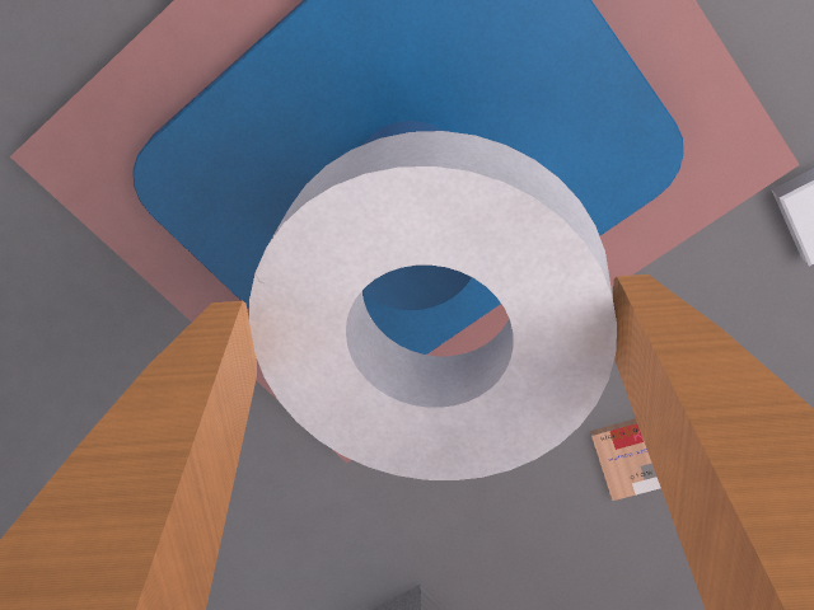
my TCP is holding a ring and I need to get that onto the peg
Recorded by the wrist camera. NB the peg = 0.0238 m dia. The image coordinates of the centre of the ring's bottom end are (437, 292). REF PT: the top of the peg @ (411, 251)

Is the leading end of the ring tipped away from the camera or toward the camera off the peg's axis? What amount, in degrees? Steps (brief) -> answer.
If it were straight, the ring would be seen about 29° from end-on
It's seen about 30° from end-on
Its tail end leans 30 - 29 = 1° away from the camera, so its leading end points toward the camera
Final answer: 1 deg toward
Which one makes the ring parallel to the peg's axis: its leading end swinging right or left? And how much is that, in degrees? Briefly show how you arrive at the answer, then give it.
Leading end at (437, 292)
10 mm back along its center line: (431, 324)
If it were straight, that would be at (440, 323)
The difference has a component of 8.3 px left
At about 6.56 px/mm, that's 8.3 / 6.56 = 1.3 mm
Its tail end leans asin(1.3 / 10) = 7° that way, so its leading end points right
Final answer: 7 deg left
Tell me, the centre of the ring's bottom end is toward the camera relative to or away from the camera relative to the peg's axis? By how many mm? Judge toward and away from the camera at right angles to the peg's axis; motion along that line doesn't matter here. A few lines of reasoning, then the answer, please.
Leading end at (437, 292), peg at (411, 251)
Gap along the axis ≈ 13.2 mm
Pushed straight on, it lands at (435, 255)
Its miss has a component of 5.1 px away from the camera
Scale that way ≈ 5.12 px/mm
Offset = 5.1 / 5.12 = 1.0 mm
Final answer: 1.0 mm away
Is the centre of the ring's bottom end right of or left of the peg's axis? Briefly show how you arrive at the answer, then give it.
Leading end at (437, 292), peg at (411, 251)
Gap along the axis ≈ 13.2 mm
Pushed straight on, it lands at (435, 255)
Its miss has a component of 23.3 px right
Scale that way ≈ 5.72 px/mm
Offset = 23.3 / 5.72 = 4.1 mm
Final answer: Right
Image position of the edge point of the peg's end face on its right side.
(479, 248)
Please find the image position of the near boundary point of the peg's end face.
(408, 188)
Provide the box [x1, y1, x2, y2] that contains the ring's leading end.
[274, 130, 608, 425]
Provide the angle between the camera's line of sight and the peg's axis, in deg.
26
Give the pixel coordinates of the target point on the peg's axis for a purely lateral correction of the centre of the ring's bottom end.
(412, 287)
